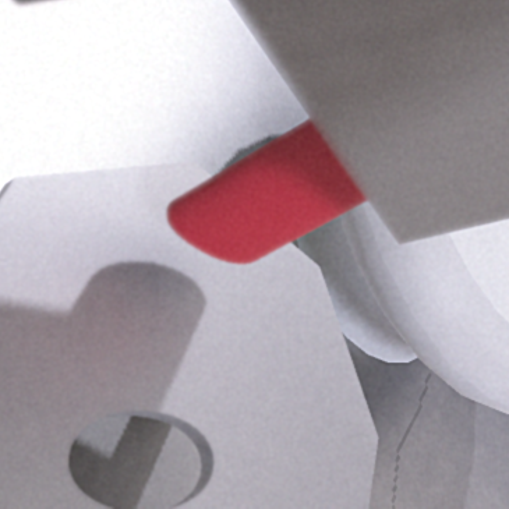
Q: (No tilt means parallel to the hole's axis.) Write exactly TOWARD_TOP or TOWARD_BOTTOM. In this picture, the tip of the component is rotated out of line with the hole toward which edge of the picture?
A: TOWARD_BOTTOM
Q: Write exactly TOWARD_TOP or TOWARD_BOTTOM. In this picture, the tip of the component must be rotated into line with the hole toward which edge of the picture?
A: TOWARD_TOP
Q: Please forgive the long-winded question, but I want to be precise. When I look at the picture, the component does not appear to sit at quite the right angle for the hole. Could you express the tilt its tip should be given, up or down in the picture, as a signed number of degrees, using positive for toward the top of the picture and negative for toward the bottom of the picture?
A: +3.8°
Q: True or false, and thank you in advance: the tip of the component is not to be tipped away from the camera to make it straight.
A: False
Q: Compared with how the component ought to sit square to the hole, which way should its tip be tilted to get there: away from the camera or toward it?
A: Away from the camera
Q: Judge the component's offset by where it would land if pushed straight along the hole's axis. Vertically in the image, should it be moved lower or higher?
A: Lower
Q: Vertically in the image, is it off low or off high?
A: High
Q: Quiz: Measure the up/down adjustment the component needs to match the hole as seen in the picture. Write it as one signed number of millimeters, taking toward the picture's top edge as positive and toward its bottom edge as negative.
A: -14 mm
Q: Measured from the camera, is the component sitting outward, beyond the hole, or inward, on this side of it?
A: Outward
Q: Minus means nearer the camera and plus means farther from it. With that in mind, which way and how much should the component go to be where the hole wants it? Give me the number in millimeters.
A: -9 mm
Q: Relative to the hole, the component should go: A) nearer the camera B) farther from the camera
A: A
